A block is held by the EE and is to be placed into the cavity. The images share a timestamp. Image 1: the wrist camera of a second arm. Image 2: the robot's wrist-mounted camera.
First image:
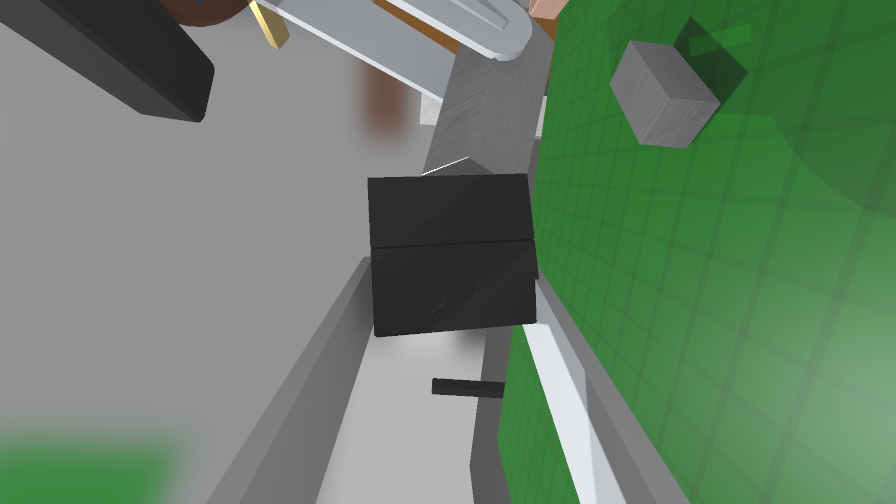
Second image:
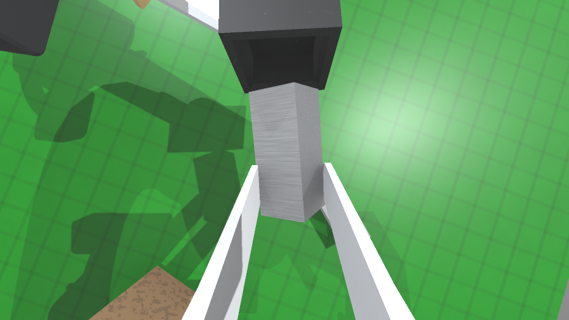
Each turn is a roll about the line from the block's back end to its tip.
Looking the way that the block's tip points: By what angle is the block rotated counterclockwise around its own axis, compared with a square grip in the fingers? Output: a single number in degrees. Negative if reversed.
31
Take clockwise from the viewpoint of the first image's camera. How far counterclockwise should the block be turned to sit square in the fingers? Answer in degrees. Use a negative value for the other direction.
31
